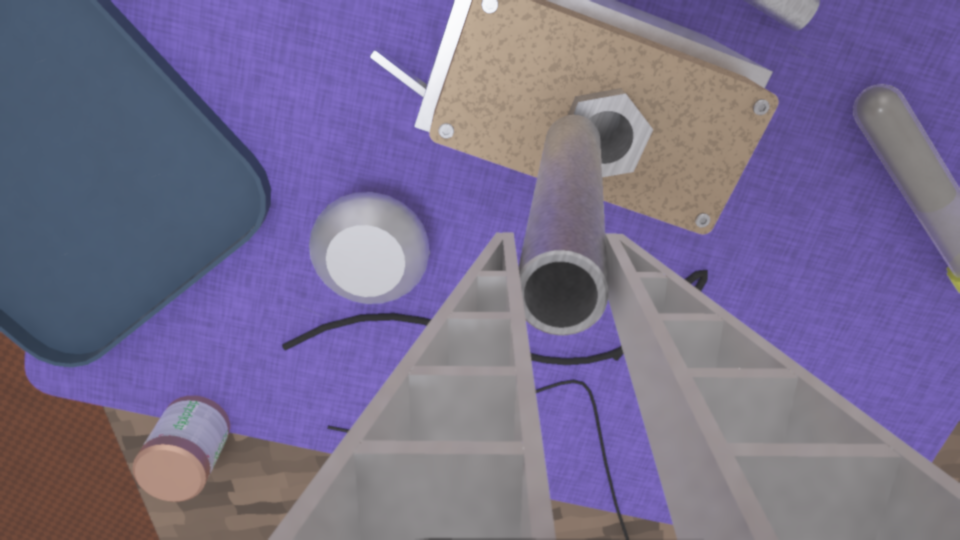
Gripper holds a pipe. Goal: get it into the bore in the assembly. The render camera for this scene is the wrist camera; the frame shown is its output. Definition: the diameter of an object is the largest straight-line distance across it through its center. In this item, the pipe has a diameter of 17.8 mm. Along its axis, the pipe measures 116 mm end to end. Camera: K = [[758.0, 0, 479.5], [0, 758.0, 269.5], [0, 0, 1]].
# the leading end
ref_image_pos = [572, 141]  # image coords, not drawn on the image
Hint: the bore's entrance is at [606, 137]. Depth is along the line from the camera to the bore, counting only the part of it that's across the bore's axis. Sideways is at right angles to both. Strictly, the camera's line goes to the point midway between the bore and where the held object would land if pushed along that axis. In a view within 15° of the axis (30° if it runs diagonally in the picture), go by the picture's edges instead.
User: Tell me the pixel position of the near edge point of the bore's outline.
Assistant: [595, 114]
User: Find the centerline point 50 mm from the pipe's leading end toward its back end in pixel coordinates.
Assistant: [569, 188]
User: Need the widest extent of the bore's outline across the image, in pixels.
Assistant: 56 px
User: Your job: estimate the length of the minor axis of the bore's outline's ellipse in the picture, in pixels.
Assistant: 51 px
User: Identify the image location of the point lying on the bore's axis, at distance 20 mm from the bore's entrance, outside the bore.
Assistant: [616, 154]
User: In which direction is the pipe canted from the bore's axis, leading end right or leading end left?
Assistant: right
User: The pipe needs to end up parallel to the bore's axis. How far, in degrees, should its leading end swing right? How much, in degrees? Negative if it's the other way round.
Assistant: -6
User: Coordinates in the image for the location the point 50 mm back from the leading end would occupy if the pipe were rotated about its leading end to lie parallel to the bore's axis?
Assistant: [593, 193]
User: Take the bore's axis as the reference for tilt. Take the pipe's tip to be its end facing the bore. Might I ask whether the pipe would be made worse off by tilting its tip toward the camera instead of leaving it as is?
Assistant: No
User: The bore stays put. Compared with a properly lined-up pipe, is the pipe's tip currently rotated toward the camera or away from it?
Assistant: The tip is rotated 5° away from the camera.
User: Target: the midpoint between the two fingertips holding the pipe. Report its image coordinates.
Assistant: [558, 254]
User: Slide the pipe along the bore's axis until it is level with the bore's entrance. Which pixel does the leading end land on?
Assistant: [569, 134]
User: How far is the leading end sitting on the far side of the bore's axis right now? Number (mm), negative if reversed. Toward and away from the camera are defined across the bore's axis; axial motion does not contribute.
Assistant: -6.9
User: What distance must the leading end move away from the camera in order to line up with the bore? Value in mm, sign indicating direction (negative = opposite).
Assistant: 6.9
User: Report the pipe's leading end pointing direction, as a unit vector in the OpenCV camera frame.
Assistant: [0.13, -0.40, 0.91]
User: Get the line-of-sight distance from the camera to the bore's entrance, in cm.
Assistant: 26.3 cm
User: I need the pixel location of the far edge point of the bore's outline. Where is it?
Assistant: [617, 160]
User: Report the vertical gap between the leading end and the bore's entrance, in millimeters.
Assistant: 9.0 mm
